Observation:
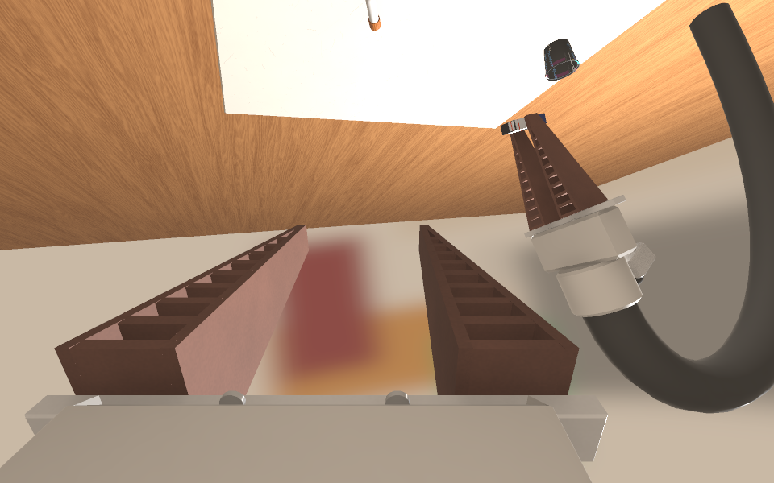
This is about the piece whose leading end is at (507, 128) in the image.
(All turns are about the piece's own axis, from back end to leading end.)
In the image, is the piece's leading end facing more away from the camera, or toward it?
Toward

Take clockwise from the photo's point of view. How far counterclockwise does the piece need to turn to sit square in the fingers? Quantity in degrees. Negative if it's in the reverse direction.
15

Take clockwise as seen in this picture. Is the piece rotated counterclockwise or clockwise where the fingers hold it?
Clockwise

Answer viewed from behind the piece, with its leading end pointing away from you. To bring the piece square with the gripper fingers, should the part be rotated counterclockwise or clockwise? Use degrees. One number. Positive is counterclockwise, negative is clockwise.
-15
